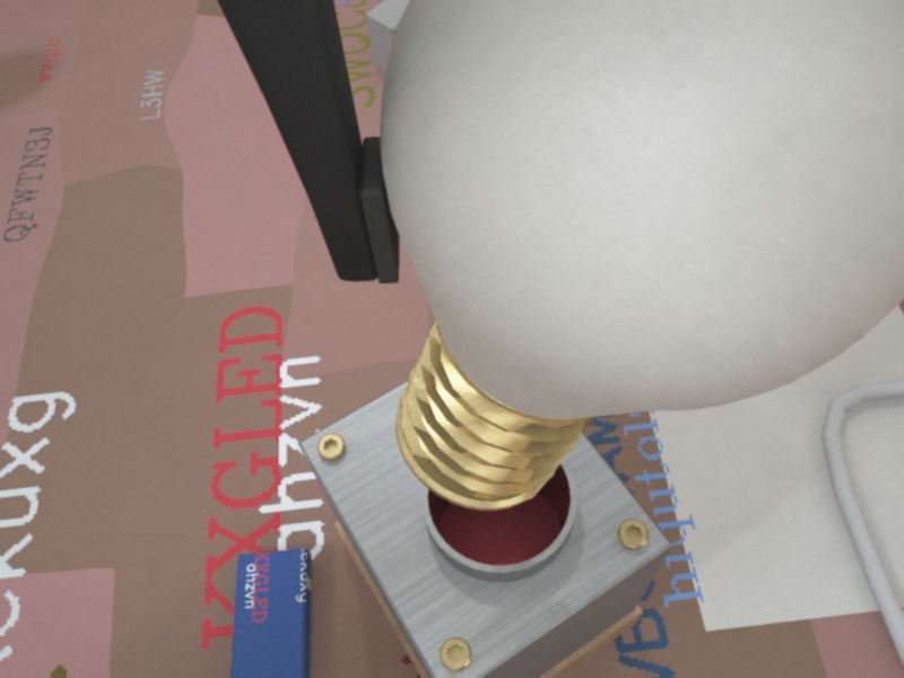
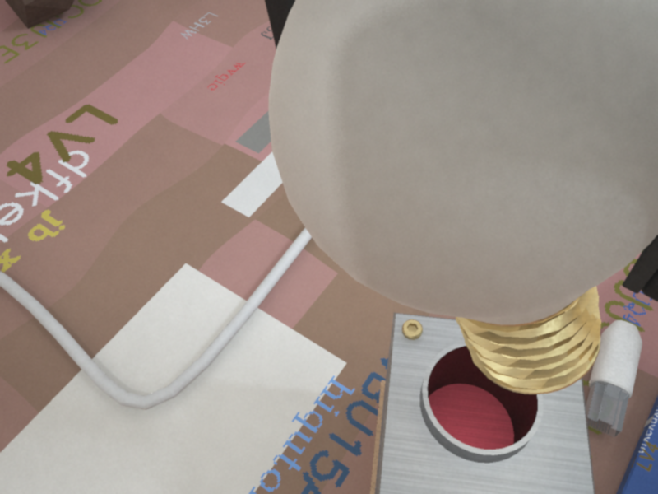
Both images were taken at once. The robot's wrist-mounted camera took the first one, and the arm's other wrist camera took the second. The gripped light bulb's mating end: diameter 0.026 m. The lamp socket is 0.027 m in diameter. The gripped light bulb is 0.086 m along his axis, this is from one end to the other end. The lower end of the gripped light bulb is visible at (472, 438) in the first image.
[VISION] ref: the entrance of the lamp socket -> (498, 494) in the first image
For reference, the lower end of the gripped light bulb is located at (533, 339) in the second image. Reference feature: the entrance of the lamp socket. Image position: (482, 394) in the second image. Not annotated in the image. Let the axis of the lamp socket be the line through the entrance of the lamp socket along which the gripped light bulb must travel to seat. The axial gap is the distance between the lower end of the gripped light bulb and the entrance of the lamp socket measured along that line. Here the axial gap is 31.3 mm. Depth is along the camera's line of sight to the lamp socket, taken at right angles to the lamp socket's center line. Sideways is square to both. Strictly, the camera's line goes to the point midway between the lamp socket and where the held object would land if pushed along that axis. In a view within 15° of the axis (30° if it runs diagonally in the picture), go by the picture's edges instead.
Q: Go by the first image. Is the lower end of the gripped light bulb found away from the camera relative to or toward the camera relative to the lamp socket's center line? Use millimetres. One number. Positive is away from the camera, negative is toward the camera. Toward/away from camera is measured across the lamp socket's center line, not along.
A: -2.4

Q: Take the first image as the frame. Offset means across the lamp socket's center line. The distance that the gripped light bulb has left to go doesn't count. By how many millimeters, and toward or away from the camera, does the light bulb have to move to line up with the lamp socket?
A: 2.4 mm away from the camera.

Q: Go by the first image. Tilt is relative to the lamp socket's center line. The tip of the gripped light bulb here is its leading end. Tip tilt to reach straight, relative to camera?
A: 8° away from the camera.

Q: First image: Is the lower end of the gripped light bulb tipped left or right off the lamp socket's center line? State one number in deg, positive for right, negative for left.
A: -20

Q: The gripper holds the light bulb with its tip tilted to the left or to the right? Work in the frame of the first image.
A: The tip is tilted to the left.

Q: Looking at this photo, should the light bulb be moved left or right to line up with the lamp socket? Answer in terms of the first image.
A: It should be moved right.

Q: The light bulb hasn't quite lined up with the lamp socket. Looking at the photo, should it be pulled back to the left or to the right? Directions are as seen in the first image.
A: It should be pulled back to the right.
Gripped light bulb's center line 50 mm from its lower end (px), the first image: (617, 199)
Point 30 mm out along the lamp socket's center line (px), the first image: (497, 426)
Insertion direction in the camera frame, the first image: [0.06, 0.52, 0.85]
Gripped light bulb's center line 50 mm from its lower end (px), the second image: (484, 159)
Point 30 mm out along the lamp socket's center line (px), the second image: (508, 339)
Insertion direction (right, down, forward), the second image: [0.03, 0.58, 0.81]
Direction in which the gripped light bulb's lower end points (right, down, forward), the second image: [0.38, 0.63, 0.68]
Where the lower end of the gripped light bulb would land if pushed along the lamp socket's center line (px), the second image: (501, 396)
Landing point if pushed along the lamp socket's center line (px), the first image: (478, 507)
